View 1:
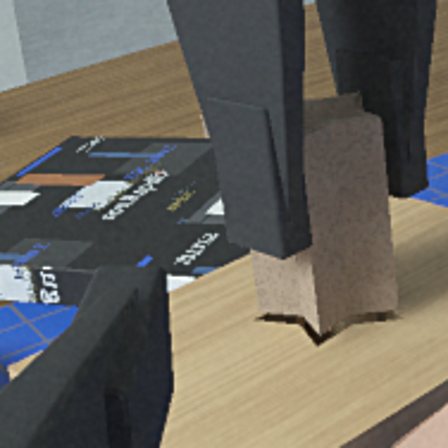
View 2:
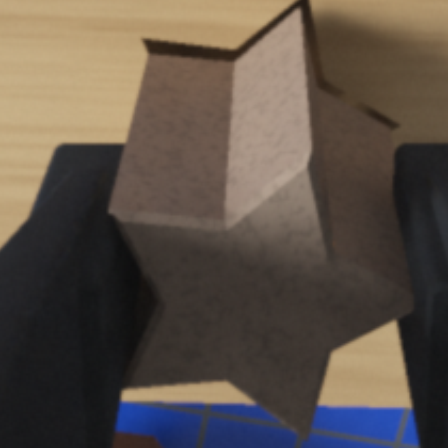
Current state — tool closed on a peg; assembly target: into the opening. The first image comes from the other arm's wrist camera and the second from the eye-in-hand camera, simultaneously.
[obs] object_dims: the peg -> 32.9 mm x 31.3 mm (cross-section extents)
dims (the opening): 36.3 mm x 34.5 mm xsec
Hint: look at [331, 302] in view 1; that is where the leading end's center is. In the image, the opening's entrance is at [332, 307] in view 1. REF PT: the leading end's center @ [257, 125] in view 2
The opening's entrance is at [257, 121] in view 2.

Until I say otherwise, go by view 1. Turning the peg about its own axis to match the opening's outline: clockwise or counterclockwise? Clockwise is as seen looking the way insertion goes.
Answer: clockwise
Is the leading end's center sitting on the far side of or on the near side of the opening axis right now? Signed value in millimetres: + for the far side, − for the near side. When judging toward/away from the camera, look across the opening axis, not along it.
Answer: 0.0
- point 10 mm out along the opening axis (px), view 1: [328, 269]
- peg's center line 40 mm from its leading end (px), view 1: [313, 143]
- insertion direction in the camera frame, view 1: [0.10, 0.91, 0.41]
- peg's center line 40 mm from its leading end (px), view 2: [255, 270]
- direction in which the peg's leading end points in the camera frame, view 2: [0.00, -0.38, 0.93]
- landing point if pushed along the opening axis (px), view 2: [257, 121]
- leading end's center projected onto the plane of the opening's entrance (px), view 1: [332, 307]
